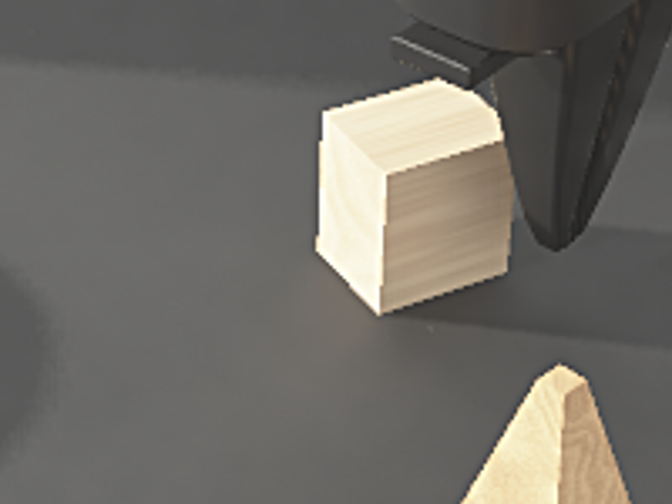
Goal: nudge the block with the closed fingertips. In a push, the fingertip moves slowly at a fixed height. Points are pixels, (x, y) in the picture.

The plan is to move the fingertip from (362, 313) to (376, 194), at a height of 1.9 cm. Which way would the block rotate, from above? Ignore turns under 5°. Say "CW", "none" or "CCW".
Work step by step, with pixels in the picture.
In the picture, it goes mostly up.
The center of mass is at (416, 193). Projected to the push's height, it's at (415, 203).
The push's line passes left of the center of mass.
Pushing up, left of the center of mass, turns it clockwise.
Answer: CW
